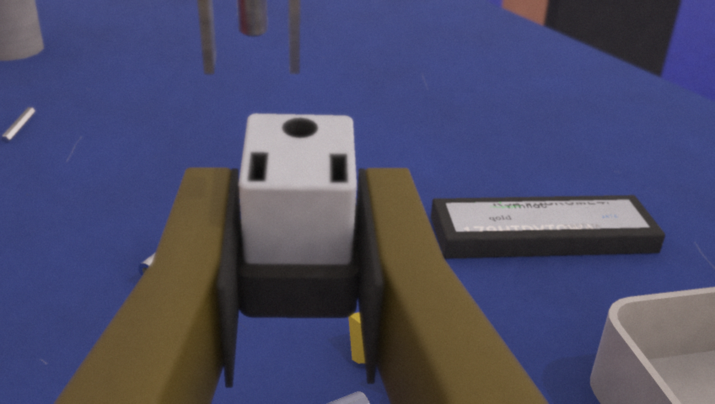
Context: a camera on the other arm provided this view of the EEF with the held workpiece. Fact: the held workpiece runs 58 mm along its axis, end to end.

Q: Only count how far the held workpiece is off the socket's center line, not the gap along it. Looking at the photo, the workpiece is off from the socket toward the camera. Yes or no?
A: No
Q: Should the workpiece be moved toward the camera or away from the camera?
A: toward the camera
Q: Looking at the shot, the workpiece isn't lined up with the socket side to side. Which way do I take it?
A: Right
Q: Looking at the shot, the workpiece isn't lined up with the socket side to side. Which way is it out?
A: Left
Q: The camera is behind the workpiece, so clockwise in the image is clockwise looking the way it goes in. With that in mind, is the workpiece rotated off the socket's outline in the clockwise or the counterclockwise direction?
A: It's rotated off in the counterclockwise direction.
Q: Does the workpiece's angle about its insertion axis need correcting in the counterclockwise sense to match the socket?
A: No.
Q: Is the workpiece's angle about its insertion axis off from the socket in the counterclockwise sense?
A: Yes.
